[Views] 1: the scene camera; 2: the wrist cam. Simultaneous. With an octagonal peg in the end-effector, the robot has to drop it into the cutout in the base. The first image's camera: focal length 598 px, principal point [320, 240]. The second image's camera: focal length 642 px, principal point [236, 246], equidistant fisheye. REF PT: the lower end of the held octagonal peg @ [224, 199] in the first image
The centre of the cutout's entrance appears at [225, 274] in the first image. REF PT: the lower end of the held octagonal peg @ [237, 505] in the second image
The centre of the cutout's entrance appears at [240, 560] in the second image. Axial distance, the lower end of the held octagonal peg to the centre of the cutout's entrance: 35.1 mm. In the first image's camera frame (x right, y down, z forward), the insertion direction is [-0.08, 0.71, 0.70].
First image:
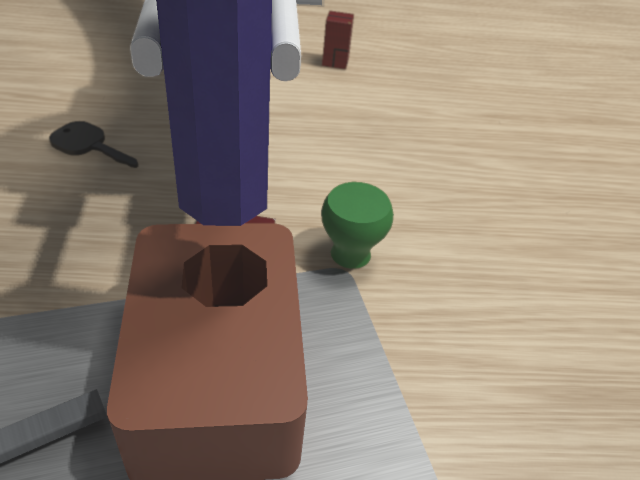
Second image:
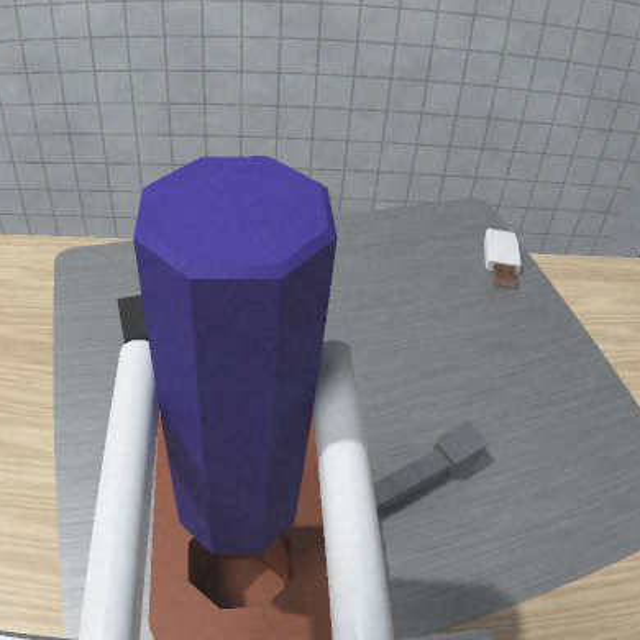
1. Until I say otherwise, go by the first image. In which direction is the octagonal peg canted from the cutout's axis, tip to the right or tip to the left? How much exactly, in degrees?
0°
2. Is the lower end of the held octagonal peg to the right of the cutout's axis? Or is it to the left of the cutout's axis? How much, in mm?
0.9 mm right
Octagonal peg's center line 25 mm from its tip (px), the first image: [221, 132]
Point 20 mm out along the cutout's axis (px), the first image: [223, 233]
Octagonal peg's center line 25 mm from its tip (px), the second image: [236, 453]
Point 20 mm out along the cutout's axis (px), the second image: [240, 531]
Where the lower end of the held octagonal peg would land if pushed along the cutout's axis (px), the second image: [237, 559]
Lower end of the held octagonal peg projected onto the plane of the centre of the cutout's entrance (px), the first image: [227, 274]
